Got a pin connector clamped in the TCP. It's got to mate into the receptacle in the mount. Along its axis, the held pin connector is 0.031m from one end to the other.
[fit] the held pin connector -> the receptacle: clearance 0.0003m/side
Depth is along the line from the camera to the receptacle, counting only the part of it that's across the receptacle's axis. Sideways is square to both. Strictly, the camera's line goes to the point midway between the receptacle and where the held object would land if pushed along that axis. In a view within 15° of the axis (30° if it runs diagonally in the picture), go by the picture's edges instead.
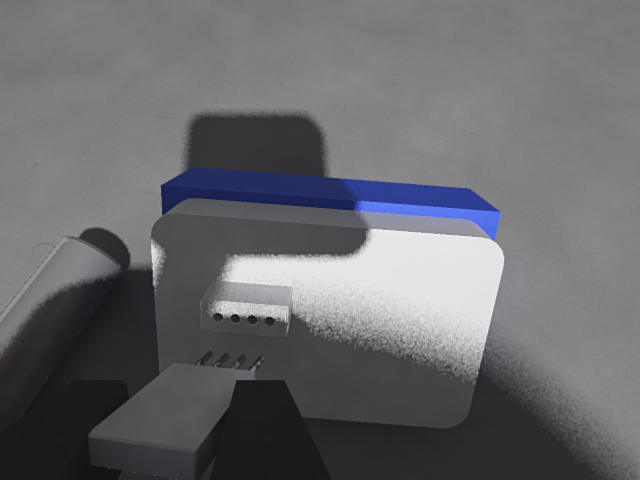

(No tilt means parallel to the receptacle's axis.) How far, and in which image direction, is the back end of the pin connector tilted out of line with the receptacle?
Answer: 12° to the left

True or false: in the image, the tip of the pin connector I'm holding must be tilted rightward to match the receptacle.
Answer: False

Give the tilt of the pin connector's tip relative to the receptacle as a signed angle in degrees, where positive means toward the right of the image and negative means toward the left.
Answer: +12°

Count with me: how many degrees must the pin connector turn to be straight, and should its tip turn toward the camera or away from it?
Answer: 7 degrees, toward the camera.

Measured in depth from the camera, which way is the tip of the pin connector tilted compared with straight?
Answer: Away from the camera

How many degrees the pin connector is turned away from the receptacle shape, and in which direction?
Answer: 4° counterclockwise

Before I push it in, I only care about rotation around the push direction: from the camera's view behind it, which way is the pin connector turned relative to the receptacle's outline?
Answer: Counterclockwise

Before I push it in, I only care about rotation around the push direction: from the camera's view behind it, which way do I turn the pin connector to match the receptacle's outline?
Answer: Clockwise

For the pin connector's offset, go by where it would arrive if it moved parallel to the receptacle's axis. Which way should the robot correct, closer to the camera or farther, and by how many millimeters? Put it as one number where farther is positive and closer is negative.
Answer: -5.8 mm
